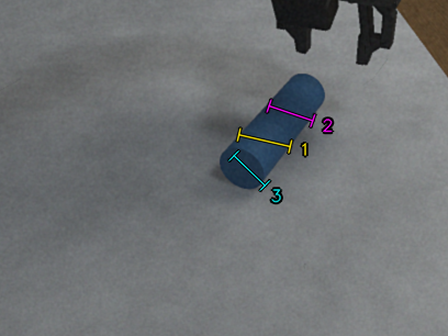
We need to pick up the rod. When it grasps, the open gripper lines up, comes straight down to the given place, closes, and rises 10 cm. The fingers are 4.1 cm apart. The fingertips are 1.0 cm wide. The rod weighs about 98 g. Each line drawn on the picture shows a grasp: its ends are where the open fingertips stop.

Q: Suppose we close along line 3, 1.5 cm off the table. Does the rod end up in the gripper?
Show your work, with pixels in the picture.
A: Open fingertips: (234, 155) and (264, 185)
Way in: a finger hits the rod at (240, 135).
Answer: No
